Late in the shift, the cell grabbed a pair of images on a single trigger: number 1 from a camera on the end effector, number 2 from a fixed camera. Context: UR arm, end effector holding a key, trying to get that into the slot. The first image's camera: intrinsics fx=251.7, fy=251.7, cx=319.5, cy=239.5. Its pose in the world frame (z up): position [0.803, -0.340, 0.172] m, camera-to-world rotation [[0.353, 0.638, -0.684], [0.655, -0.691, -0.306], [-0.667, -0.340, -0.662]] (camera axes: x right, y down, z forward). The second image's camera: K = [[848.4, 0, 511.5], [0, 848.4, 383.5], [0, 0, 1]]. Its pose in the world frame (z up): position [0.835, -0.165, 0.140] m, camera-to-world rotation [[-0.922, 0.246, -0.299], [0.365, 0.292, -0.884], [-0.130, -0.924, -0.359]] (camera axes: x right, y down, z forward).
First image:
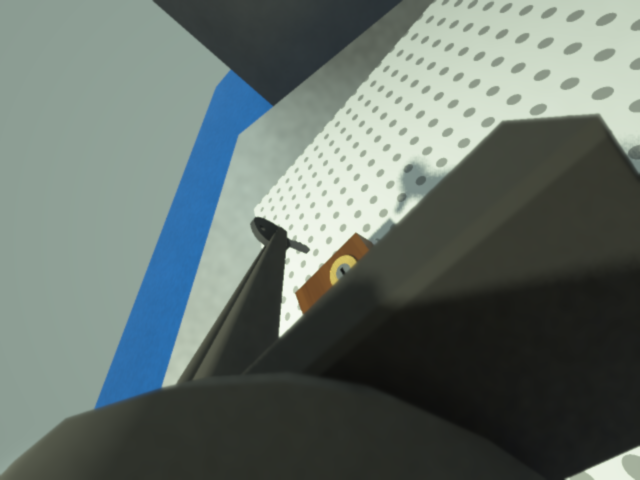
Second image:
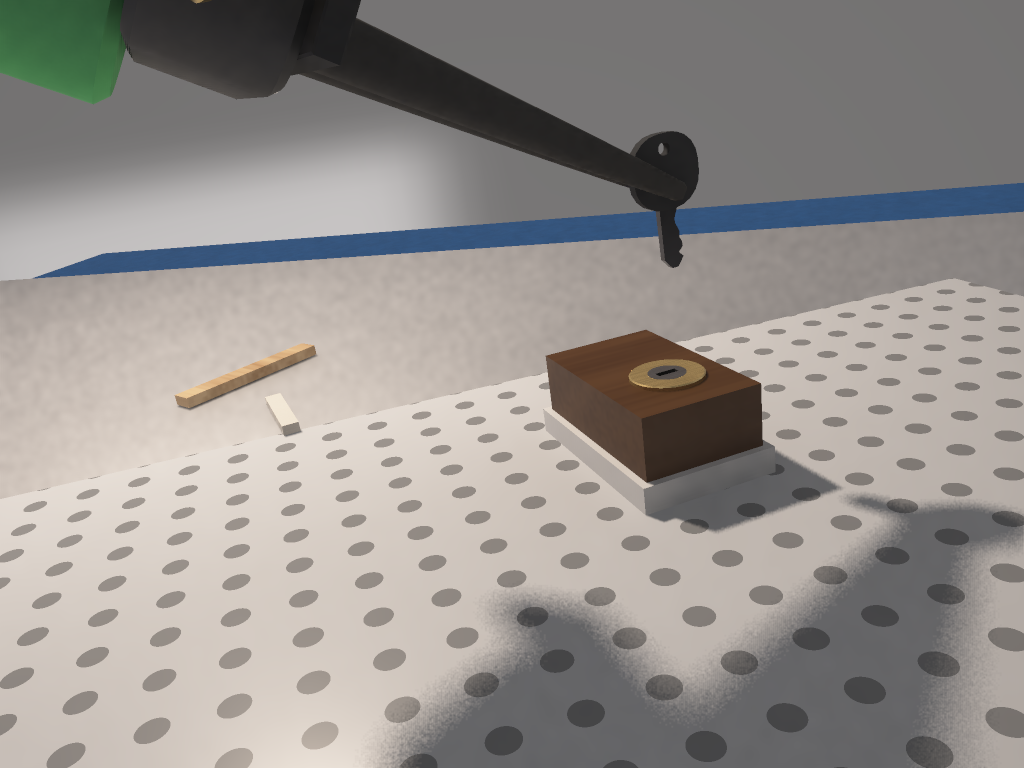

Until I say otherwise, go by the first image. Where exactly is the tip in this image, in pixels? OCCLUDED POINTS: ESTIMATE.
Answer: [308, 250]
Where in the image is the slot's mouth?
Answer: [343, 272]
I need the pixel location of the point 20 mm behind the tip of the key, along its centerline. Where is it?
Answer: [285, 240]
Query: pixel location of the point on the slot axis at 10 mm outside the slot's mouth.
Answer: [334, 268]
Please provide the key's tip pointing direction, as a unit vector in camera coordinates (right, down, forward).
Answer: [0.65, 0.31, 0.70]
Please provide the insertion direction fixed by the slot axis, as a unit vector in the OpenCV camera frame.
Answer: [0.67, 0.34, 0.66]
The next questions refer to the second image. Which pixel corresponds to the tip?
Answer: [673, 266]
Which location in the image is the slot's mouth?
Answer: [666, 372]
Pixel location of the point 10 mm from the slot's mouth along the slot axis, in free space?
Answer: [664, 344]
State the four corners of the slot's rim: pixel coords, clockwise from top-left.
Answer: [655, 374], [674, 368], [678, 370], [659, 376]
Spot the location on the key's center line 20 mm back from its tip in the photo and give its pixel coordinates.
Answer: [667, 205]
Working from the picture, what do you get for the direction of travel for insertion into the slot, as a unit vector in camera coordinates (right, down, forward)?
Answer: [0.13, 0.92, 0.36]
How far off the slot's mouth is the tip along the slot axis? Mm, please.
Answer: 37 mm
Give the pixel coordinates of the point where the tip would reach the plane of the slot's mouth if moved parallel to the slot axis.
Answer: [680, 372]
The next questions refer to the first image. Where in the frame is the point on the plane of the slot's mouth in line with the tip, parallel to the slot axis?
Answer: [343, 266]
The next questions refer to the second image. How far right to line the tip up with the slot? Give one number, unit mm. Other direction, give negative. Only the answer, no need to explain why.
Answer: -4
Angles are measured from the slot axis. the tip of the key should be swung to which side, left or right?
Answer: left
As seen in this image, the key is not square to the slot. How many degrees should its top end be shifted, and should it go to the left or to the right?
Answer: 2.3 degrees, to the right
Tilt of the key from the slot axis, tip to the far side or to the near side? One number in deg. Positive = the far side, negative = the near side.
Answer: +1.7
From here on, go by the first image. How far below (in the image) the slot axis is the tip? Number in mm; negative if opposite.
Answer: -4
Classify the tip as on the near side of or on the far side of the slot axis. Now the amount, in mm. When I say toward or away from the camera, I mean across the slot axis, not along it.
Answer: 2 mm to the far side
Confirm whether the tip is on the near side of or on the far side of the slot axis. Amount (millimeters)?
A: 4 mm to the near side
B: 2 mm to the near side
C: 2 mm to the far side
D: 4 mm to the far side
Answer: C
